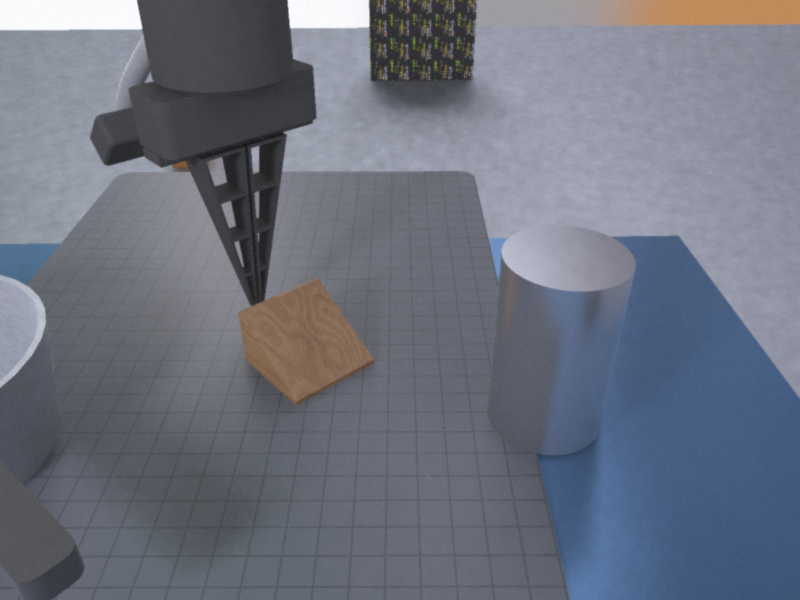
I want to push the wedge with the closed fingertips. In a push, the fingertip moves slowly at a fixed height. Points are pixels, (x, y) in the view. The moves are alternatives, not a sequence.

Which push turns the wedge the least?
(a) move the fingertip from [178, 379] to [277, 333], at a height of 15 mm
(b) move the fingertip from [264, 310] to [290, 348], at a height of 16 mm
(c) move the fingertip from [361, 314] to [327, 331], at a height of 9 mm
(c)

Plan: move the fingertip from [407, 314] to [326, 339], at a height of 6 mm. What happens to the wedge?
It slides along with almost no turn.

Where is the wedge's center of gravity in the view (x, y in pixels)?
[300, 339]

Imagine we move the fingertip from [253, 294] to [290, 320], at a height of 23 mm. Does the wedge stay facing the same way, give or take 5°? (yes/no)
yes

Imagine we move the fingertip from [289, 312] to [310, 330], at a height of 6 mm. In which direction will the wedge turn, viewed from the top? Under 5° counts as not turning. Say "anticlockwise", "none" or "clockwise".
clockwise

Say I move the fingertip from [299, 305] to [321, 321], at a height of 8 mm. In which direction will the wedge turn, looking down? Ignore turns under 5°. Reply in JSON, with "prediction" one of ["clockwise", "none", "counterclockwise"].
{"prediction": "clockwise"}
